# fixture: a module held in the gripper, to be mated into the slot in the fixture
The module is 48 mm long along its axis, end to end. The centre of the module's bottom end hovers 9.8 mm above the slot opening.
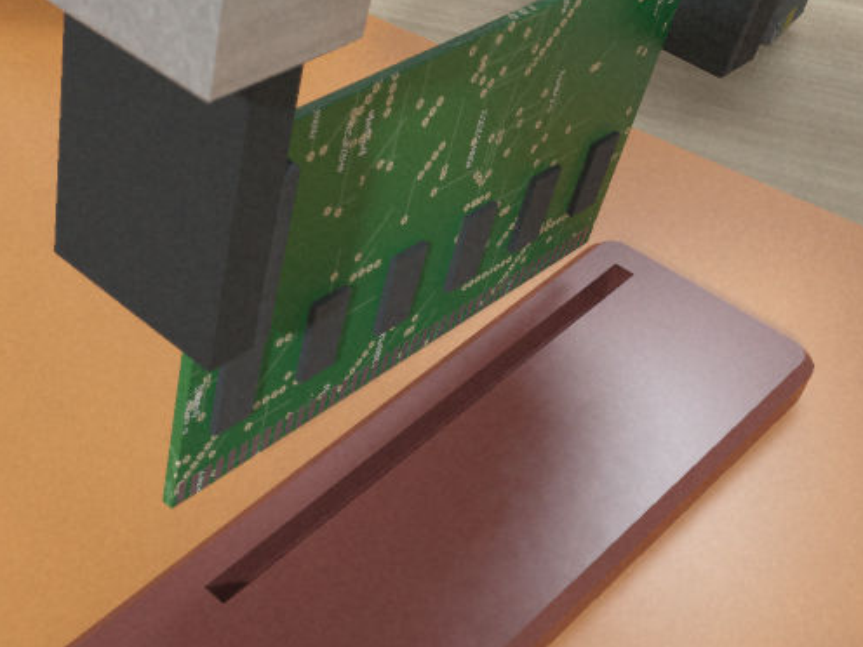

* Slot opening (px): (442, 413)
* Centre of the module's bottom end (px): (402, 355)
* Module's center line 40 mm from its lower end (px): (478, 88)
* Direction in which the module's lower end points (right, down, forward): [-0.10, 0.72, 0.68]
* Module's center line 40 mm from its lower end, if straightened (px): (450, 101)
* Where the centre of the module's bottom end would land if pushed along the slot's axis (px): (393, 405)

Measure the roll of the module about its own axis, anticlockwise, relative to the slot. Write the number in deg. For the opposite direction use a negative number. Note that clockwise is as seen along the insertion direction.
0

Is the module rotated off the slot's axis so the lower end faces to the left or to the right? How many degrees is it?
Left, 4°

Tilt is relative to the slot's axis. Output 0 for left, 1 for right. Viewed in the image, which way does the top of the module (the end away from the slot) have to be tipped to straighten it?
0

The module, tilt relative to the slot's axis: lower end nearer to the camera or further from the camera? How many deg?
Nearer, 5°

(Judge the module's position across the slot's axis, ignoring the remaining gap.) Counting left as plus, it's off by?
6.8 mm

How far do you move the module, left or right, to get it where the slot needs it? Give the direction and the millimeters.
6.8 mm right
